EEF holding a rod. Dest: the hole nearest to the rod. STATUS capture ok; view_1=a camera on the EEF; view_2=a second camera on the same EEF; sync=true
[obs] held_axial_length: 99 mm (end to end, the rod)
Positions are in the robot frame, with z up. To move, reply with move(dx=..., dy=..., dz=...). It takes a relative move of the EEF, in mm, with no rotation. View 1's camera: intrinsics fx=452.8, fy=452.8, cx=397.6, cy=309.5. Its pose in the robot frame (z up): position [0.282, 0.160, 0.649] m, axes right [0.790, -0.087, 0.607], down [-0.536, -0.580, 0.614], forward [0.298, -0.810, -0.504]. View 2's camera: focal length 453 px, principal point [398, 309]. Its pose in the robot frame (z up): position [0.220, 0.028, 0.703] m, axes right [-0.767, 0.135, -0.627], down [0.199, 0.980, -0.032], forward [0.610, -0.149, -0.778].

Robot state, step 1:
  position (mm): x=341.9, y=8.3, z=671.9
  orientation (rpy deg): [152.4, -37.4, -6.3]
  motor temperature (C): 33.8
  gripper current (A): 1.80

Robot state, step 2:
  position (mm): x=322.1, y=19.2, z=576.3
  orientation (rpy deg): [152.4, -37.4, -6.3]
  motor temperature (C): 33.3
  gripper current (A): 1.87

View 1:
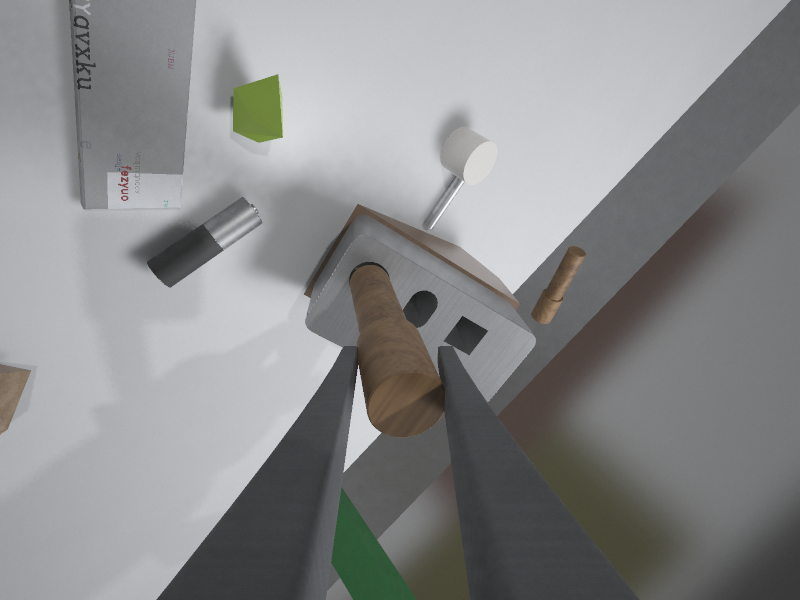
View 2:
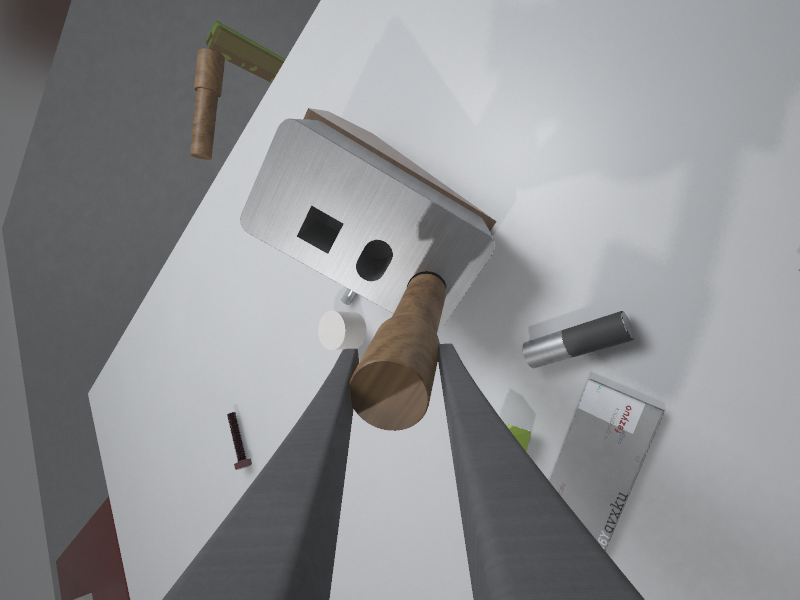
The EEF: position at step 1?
x=341.9, y=8.3, z=671.9

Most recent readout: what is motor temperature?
33.3 C

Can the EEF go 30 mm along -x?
move(dx=-30.0, dy=0.0, dz=0.0)
